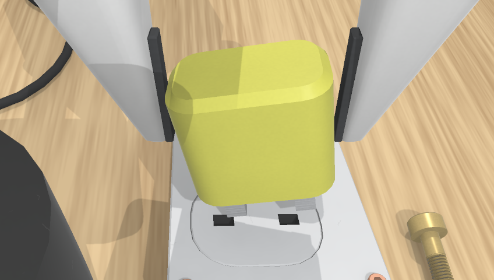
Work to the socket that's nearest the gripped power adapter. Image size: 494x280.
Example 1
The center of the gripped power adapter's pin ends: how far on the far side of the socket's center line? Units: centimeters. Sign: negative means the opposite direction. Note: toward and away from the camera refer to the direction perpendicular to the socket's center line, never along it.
-0.01
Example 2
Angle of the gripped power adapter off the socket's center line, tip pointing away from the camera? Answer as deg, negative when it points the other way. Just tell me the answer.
4
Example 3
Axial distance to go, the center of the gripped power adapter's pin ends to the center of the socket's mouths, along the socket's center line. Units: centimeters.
0.69 cm
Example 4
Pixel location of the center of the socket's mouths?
[256, 219]
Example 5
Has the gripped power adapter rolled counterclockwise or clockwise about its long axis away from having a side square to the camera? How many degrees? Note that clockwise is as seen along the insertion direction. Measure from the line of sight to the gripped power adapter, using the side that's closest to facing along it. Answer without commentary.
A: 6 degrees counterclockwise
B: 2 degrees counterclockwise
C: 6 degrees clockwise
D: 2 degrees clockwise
C
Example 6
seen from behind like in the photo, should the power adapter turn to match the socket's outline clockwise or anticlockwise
anticlockwise
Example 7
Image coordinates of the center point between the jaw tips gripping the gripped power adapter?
[253, 136]
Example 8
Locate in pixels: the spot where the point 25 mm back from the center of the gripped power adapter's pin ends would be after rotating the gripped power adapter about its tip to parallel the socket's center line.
[284, 153]
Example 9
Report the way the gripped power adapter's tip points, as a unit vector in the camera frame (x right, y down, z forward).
[0.15, 0.73, 0.67]
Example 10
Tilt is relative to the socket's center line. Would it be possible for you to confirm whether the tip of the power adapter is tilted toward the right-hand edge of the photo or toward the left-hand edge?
It is tilted toward the right-hand edge.
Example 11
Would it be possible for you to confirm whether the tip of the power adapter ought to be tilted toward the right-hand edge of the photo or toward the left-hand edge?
It ought to be tilted toward the left-hand edge.
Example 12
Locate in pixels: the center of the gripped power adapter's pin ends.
[271, 209]
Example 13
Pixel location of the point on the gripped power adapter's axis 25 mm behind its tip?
[261, 154]
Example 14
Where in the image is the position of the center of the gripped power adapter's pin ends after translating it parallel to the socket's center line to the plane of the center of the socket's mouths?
[268, 222]
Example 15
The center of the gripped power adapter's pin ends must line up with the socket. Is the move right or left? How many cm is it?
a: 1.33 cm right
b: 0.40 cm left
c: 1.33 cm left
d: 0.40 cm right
b
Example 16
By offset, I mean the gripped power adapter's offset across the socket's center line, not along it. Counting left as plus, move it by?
4.0 mm
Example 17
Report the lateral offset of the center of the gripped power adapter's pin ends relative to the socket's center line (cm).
0.40
